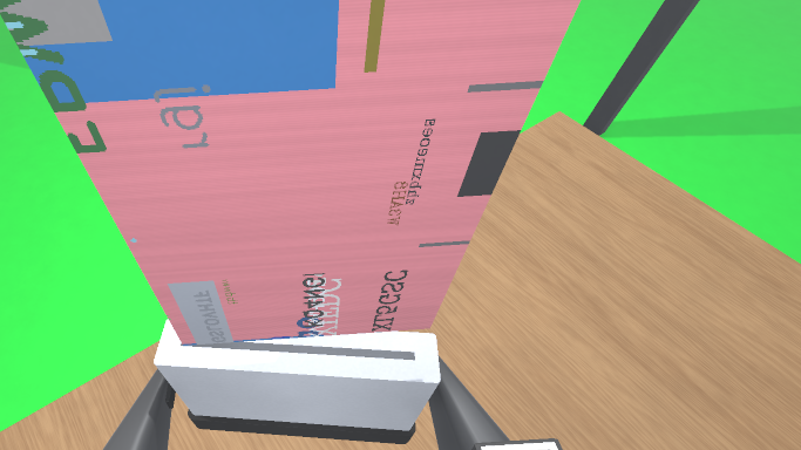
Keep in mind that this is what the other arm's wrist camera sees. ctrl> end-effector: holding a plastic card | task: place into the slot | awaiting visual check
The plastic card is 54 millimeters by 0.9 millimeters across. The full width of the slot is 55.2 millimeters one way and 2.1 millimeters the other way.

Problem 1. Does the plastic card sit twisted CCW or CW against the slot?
It sits twisted 9° CCW.

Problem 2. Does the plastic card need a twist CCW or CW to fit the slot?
It needs a 9° twist CW.

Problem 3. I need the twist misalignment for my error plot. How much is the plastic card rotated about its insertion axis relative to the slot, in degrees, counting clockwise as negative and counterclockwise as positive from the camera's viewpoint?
9°

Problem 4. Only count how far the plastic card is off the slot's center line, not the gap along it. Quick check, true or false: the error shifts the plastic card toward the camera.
True

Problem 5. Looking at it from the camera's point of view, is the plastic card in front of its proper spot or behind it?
front

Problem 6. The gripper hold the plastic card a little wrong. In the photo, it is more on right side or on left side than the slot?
Right side

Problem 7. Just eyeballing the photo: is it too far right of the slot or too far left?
It's too far right.

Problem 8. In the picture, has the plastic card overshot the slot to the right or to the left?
It has overshot to the right.
